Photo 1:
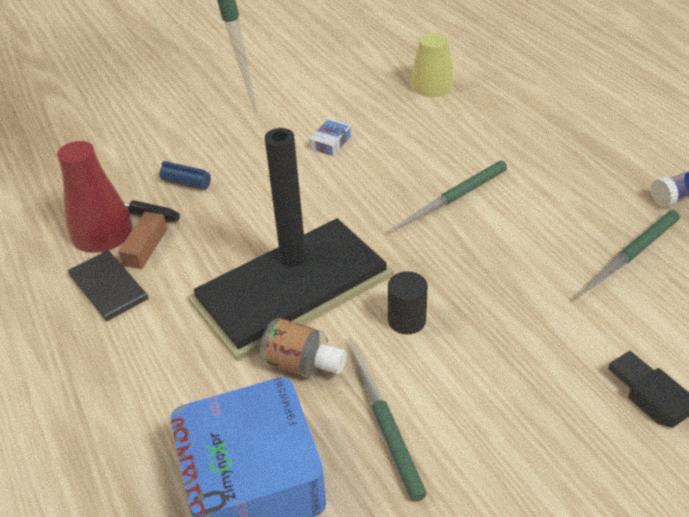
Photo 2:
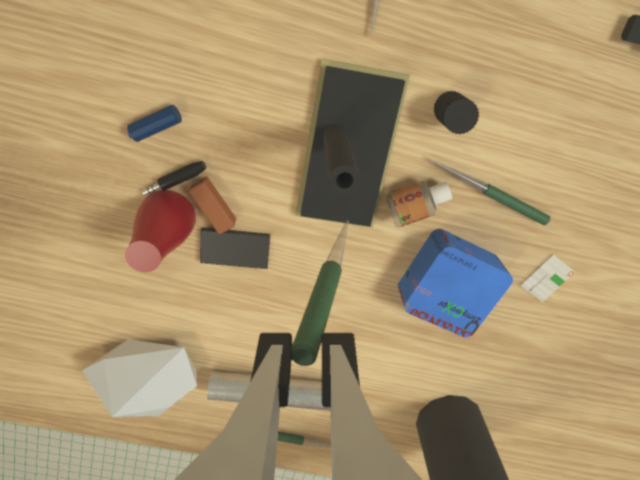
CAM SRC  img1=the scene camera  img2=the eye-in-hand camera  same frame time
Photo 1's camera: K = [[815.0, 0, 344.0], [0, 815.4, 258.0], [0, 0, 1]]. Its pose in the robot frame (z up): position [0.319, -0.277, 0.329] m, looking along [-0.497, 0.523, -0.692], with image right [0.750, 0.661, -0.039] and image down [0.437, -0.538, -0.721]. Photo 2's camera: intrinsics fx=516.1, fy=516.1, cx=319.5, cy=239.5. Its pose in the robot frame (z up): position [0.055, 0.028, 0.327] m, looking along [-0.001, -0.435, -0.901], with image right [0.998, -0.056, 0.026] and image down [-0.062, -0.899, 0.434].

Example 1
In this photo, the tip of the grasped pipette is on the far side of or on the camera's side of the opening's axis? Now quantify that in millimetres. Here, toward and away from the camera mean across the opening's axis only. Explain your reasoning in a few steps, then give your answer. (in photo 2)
Photo 2: tip at (347, 221), opening at (344, 180)
Photo 1: tip at (255, 112), opening at (279, 136)
Let g be the gap along the axis, d the offset away from photo 2's camera, and s the offset to the right in photo 2
s ≈ -2.5 mm
In photo 2 it looks 18.2 mm out along the axis: 0.34 g + 0.94 d + 0.01 s = 18.2
In photo 1 it looks 12.4 mm out along the axis: 0.82 g - 0.44 d - 0.37 s = 12.4
Solving: g = 20.4 mm, d = 12.0 mm
Answer: Far side, 12.0 mm

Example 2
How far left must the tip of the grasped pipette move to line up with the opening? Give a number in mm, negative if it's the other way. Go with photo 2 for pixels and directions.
-2.5

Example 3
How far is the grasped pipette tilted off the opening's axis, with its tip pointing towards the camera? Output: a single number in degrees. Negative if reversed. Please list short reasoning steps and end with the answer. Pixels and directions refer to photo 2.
Tip at (347, 221)
50 mm back along its center line: (329, 275)
If it were straight, that would be at (357, 276)
The difference has a component of 5.4 px towards the camera
At about 2.39 px/mm, that's 5.4 / 2.39 = 2.3 mm
Its tail end leans asin(2.3 / 50) = 3° that way, so its tip points away from the camera
Answer: -3

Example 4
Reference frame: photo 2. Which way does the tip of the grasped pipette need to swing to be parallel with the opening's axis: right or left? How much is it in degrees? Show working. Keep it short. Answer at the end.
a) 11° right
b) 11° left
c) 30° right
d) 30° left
Tip at (347, 221)
50 mm back along its center line: (329, 275)
If it were straight, that would be at (357, 276)
The difference has a component of 27.1 px left
At about 2.75 px/mm, that's 27.1 / 2.75 = 9.9 mm
Its tail end leans asin(9.9 / 50) = 11° that way, so its tip points right
Answer: b
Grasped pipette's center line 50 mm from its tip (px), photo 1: (228, 8)
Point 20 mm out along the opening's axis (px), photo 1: (275, 101)
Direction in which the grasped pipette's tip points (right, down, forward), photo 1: [0.18, 0.80, 0.57]
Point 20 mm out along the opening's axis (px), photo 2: (347, 195)
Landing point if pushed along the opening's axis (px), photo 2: (344, 204)
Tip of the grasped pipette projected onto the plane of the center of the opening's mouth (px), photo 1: (260, 147)

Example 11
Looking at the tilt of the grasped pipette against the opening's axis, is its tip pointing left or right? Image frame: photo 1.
Right
